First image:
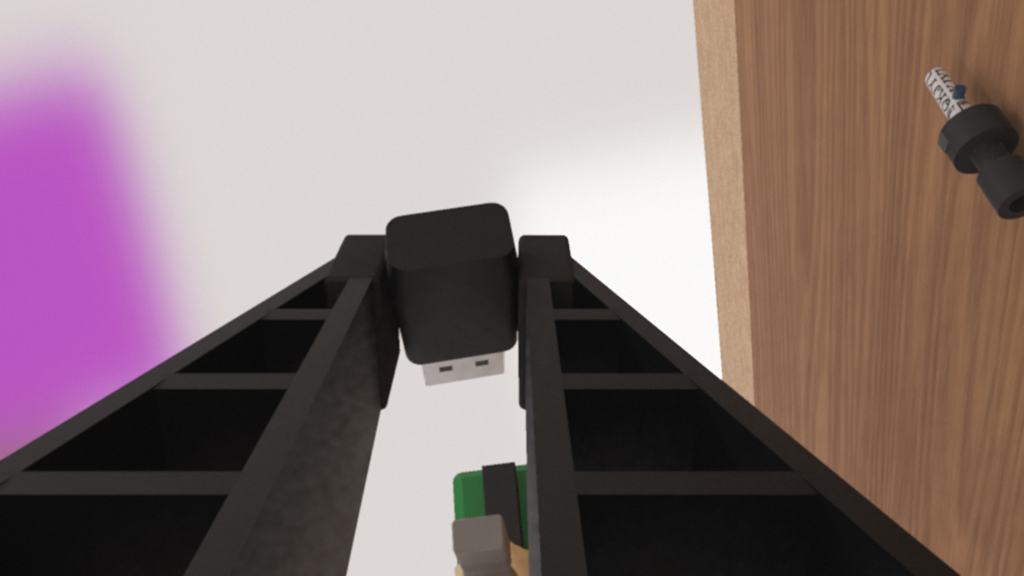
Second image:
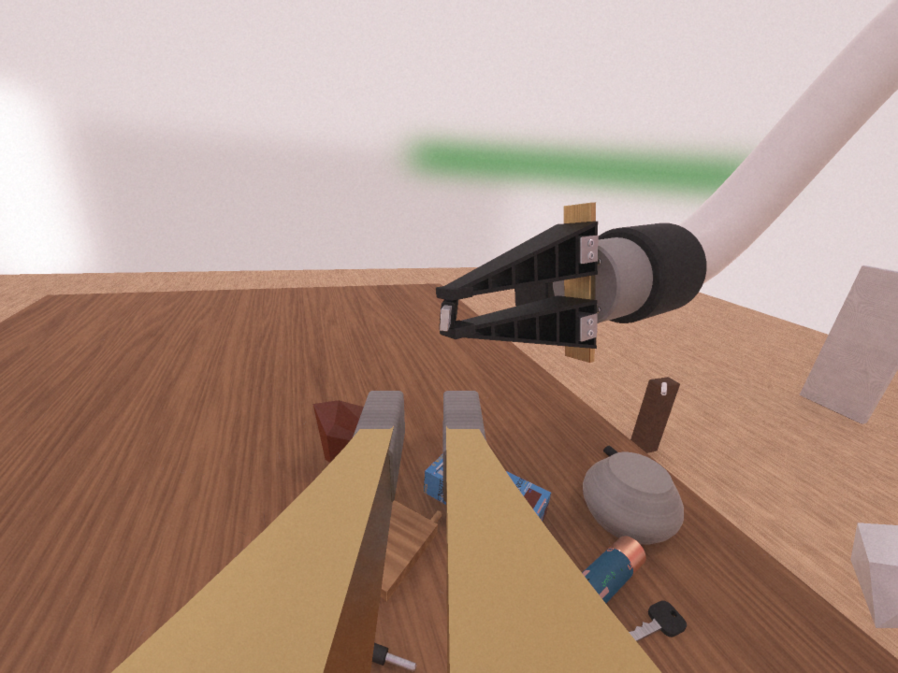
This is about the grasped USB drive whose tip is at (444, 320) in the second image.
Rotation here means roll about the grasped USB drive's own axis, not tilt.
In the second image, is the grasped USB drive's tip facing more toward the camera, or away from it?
Toward
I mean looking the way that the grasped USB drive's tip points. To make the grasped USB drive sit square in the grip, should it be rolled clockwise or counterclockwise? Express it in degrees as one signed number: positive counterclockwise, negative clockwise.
-10
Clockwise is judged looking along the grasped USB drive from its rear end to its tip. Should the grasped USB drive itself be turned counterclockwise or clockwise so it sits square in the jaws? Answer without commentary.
Clockwise
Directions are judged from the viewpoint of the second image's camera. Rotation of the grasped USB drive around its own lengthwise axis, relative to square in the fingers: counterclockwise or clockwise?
Clockwise
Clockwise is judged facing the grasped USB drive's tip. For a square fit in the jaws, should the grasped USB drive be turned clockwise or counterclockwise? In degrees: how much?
Counterclockwise, 10°
